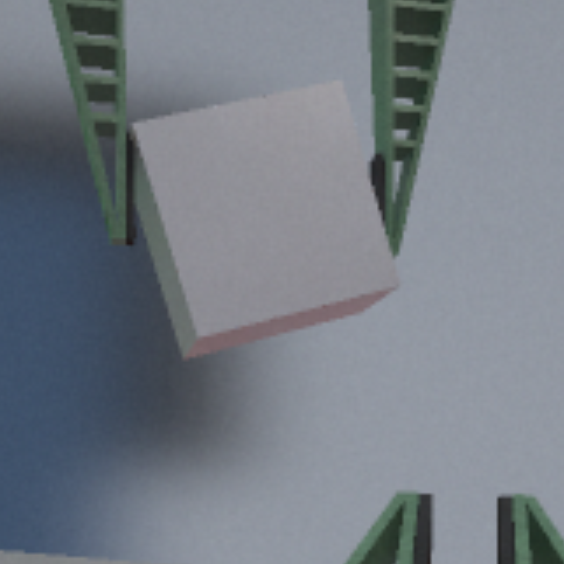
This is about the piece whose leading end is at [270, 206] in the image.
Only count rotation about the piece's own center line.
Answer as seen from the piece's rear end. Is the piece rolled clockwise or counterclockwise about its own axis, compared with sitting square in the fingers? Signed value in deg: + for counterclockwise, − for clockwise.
-16
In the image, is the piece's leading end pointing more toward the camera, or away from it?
toward
